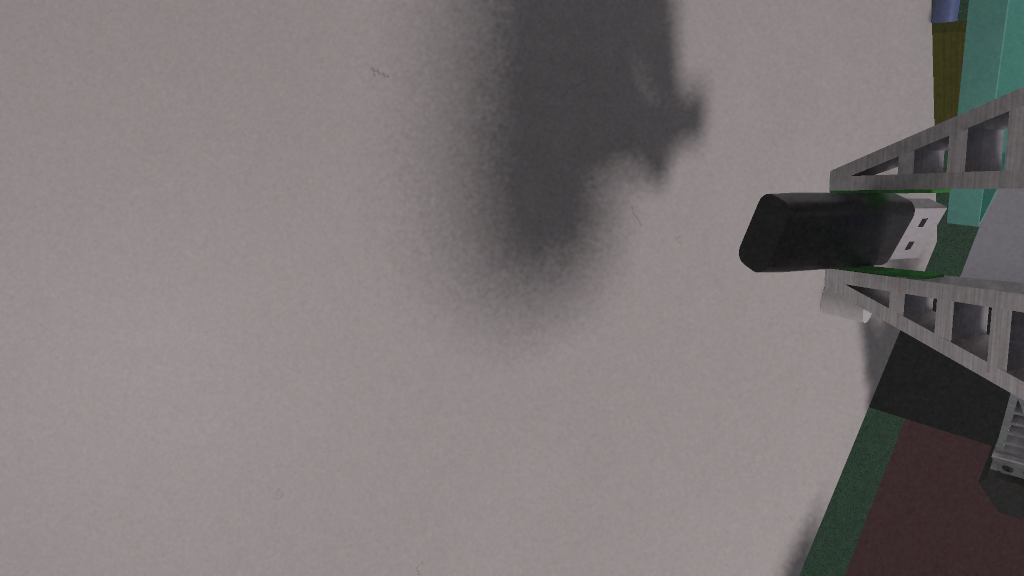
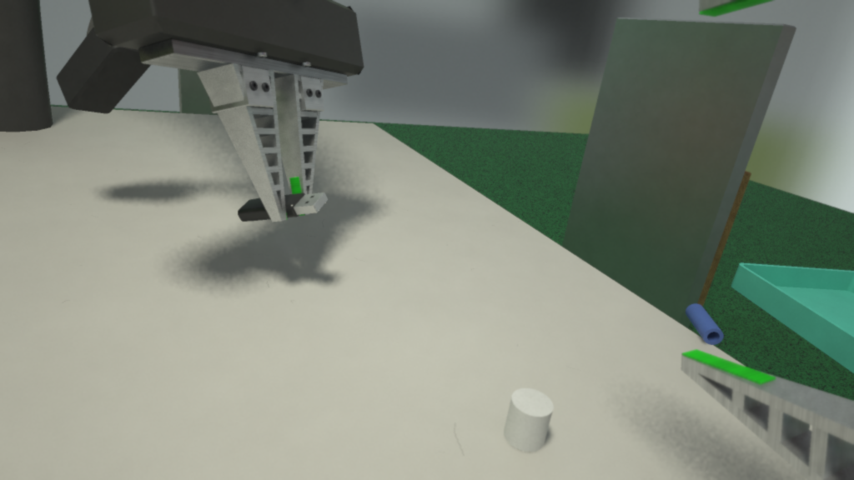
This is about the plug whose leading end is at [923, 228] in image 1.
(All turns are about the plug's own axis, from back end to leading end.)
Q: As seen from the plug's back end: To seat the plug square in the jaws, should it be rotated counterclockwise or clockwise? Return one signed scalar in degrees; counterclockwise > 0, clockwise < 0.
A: 24.9
